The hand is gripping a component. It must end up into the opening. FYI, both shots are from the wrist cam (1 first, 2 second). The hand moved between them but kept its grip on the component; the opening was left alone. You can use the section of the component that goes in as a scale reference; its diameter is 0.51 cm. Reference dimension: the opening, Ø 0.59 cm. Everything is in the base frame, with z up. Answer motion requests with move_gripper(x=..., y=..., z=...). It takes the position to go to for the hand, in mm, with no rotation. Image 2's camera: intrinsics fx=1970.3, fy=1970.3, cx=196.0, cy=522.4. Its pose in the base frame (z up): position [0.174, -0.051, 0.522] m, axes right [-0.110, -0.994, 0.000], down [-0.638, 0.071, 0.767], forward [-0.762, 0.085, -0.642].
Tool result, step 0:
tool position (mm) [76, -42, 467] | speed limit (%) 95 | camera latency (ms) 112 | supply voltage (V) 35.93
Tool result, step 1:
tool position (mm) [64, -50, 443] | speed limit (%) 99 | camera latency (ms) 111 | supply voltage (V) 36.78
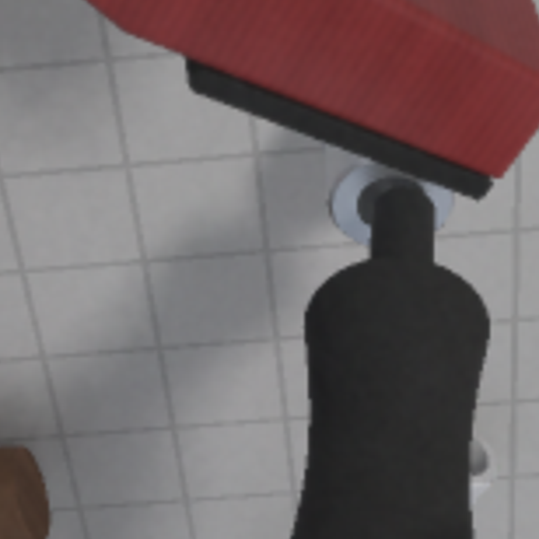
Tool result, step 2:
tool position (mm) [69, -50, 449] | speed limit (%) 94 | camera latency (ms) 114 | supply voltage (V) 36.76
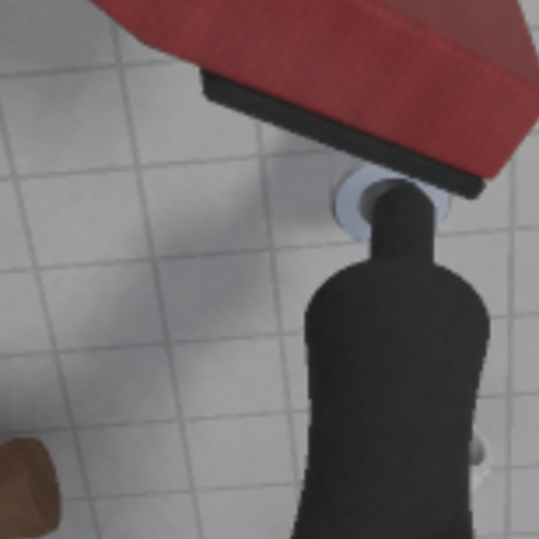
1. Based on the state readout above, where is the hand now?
[69, -50, 449]
